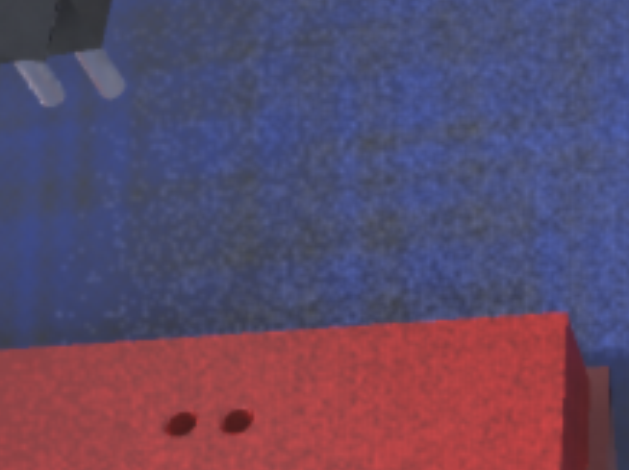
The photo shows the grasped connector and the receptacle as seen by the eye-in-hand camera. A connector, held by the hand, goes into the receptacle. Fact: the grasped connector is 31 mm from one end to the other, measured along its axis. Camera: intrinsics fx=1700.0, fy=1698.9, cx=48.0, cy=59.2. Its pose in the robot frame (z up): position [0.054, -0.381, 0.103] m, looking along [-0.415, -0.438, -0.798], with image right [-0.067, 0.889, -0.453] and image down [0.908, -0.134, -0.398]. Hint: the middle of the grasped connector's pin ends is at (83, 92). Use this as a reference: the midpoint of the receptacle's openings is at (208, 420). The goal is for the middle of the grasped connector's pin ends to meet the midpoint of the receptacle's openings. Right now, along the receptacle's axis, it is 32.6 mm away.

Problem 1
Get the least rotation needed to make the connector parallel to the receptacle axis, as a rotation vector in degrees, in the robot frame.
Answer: [0, -9, 0]

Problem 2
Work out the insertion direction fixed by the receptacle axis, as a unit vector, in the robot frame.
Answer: [0.41, 0.00, -0.91]

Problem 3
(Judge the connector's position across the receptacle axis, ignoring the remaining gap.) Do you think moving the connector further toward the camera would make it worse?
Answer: No

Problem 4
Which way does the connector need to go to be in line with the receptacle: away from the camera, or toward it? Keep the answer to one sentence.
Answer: It needs to go toward the camera.

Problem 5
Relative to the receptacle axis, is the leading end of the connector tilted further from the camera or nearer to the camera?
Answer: Further

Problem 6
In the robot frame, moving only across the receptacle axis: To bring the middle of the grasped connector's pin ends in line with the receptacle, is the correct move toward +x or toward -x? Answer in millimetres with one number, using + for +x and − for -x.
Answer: +5.7

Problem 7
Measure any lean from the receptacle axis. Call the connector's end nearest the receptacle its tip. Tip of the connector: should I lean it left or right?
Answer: Left.

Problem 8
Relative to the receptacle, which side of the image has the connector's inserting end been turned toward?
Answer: Right

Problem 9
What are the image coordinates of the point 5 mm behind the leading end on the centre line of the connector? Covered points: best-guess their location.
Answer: (55, 51)

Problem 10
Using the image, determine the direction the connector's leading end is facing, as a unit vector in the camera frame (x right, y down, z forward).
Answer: [0.42, 0.62, 0.66]

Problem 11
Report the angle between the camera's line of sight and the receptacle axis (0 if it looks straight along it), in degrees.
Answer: 43 deg

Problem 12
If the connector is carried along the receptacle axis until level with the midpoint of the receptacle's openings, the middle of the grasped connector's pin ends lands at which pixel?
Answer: (223, 361)

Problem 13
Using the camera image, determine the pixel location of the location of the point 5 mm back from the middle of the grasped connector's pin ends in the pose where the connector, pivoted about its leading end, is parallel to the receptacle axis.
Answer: (58, 44)
